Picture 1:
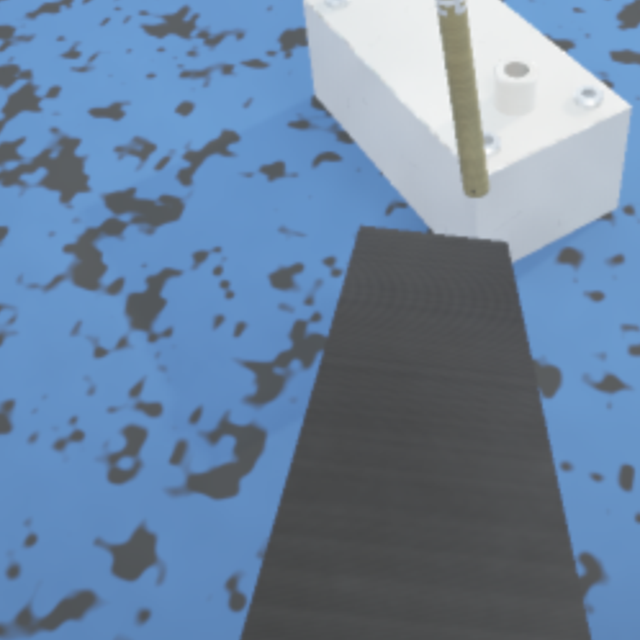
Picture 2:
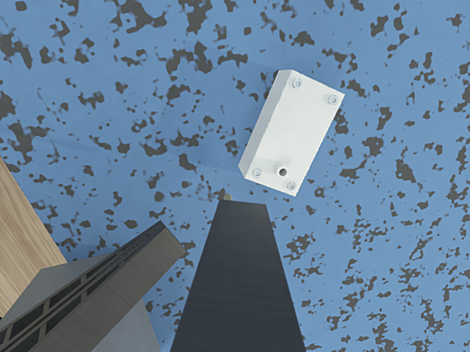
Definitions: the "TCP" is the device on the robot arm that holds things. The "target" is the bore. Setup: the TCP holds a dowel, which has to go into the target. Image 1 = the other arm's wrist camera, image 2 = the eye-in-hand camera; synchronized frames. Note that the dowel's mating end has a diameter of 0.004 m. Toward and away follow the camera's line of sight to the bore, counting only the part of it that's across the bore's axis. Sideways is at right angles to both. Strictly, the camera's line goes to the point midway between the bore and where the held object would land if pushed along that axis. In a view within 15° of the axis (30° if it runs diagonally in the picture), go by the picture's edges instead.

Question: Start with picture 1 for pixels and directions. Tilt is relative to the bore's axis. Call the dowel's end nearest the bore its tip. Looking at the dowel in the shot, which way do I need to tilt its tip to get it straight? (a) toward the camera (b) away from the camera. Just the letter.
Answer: b
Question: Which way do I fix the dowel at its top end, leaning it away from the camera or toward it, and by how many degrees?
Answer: Toward the camera, 2°
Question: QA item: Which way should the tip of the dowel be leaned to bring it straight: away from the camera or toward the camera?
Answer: The tip should be leaned 2° away from the camera.
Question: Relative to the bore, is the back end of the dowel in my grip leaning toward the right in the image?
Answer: No
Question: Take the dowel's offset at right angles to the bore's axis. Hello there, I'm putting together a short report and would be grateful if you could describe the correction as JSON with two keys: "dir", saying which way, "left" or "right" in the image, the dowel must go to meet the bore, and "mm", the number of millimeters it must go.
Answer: {"dir": "right", "mm": 6}
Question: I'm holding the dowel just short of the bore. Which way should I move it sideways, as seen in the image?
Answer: Right.
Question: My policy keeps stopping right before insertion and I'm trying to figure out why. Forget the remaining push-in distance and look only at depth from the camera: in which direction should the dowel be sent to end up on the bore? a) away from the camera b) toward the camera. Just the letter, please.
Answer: a
